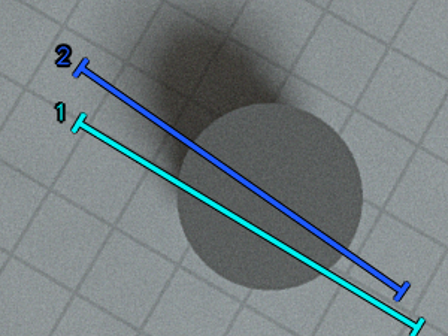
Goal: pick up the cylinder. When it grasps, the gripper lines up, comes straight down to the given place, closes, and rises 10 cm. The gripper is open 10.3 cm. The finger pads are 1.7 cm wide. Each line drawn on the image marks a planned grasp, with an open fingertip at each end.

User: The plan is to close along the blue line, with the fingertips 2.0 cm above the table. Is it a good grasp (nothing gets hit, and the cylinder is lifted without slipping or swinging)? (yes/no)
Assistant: yes
